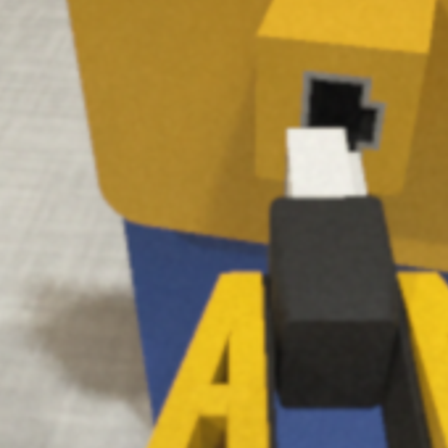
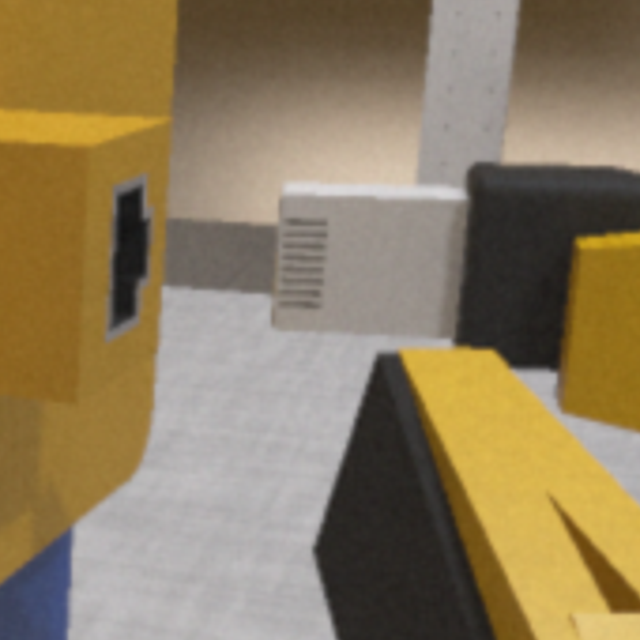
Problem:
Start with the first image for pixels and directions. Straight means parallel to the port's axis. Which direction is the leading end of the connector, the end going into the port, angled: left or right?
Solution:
left
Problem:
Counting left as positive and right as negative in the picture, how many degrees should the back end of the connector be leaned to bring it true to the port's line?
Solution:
13°
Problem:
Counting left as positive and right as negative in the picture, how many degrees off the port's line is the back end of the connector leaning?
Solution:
-13°
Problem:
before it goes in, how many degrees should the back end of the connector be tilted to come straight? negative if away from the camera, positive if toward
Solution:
-3°
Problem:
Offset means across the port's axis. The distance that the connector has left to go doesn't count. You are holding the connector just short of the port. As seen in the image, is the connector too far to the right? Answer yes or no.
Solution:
No
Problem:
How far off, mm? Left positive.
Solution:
1 mm
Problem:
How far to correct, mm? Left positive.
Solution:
-1 mm
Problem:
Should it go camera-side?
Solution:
No.
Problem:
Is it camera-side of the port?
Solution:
Yes.
